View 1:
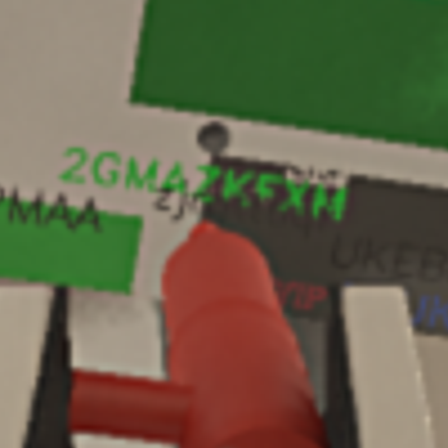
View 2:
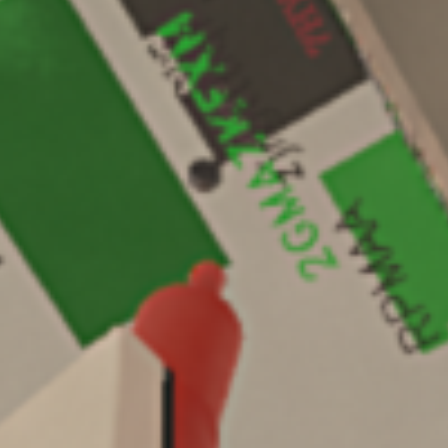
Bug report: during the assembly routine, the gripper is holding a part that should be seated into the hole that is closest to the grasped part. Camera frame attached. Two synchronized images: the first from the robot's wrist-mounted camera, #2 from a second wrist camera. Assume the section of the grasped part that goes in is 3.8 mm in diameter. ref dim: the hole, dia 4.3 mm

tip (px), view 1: x=204, y=238
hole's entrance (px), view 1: x=214, y=137
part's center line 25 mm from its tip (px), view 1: x=221, y=312
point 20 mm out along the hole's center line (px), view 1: x=224, y=199
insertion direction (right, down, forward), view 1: [-0.06, -0.45, 0.89]
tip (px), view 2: x=208, y=278
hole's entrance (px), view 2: x=204, y=175
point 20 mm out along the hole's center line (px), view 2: x=200, y=218
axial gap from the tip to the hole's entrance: 33 mm
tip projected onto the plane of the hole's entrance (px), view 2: x=215, y=198
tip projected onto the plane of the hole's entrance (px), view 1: x=190, y=131
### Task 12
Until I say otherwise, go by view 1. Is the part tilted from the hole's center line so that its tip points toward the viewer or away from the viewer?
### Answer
away
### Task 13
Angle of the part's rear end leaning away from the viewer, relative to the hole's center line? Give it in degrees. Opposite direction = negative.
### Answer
-7.0
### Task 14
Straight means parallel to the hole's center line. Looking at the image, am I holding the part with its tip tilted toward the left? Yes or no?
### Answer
Yes
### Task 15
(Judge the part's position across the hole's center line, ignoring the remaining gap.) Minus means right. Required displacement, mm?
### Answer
-3 mm
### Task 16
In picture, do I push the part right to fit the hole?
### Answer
Yes
